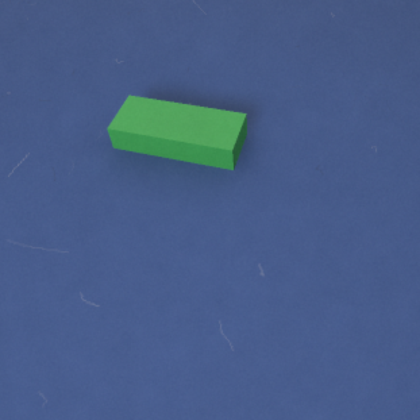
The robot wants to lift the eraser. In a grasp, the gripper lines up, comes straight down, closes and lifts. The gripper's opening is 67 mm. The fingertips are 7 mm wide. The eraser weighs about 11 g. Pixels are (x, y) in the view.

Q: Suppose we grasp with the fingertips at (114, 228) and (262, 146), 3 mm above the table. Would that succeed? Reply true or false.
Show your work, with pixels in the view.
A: Way in: clear.
The fingers overlap it by 9 mm from their tips.
They only catch its edge, so the first finger pushes it aside.
Answer: false
